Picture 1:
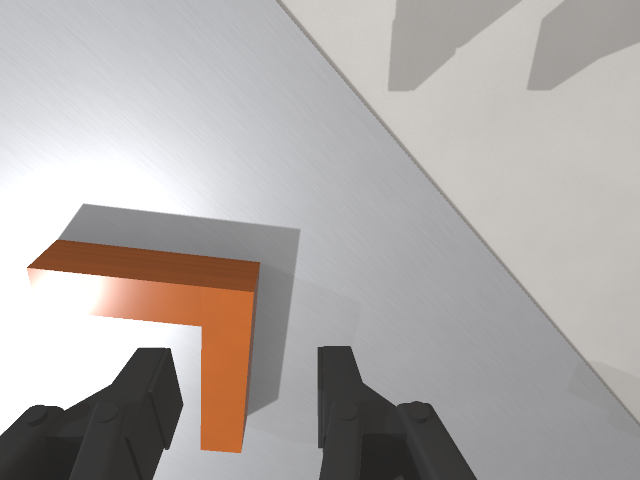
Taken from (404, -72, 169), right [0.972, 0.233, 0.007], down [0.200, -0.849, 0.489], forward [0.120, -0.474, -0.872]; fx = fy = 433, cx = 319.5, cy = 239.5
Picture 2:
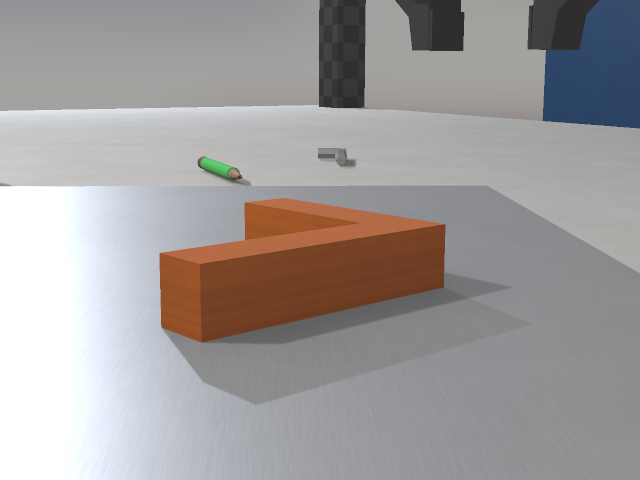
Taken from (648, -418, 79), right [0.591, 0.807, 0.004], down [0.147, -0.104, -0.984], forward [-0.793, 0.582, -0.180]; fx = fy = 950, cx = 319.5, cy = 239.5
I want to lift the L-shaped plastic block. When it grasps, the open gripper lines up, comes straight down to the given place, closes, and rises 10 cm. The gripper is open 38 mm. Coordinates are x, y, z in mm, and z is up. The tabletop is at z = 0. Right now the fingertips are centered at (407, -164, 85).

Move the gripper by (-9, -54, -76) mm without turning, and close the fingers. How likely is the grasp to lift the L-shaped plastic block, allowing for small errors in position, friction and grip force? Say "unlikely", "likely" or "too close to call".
likely
